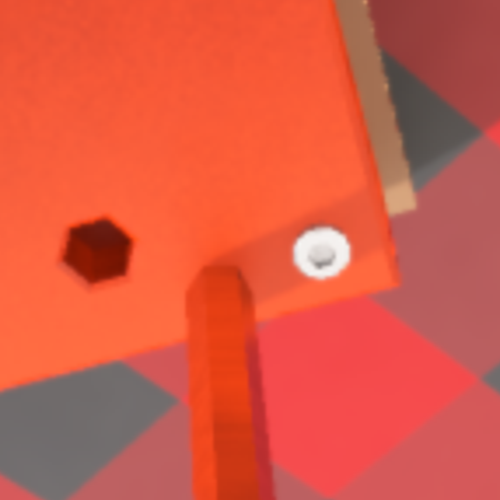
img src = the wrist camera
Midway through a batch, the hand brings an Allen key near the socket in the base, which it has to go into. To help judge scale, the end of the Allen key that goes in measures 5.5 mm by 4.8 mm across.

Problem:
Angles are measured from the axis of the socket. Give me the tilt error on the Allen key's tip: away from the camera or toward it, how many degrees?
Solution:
Away from the camera, 3°
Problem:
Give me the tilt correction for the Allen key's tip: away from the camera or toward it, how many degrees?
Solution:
Toward the camera, 3°
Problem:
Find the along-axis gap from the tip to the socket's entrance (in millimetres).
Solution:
0.3 mm
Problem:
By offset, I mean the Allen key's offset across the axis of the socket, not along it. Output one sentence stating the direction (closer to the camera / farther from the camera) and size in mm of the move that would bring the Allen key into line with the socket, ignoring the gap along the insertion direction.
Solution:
Move it 3.0 mm closer to the camera.
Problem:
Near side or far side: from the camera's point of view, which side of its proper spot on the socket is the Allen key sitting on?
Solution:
Far side
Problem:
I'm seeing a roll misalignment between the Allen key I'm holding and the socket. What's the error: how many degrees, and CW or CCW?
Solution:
18° CW
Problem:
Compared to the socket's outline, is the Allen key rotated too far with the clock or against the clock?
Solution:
with
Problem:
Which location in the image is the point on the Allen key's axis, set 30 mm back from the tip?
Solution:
(232, 473)
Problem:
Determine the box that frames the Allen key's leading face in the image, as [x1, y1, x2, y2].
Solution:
[187, 263, 250, 317]
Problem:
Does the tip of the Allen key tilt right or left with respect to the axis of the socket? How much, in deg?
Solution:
Left, 1 degree
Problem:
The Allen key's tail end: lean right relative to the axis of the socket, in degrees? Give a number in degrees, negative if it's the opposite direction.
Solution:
+1
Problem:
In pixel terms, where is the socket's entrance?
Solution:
(98, 254)
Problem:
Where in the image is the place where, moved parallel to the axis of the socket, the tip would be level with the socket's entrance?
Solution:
(218, 289)
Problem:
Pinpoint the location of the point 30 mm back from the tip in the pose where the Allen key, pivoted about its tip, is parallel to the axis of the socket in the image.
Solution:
(226, 493)
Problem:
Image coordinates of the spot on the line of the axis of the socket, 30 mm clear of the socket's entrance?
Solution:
(84, 451)
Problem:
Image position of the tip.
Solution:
(218, 290)
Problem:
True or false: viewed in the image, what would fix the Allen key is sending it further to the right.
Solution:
False
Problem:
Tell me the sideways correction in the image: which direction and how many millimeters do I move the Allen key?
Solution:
Left, 9.9 mm
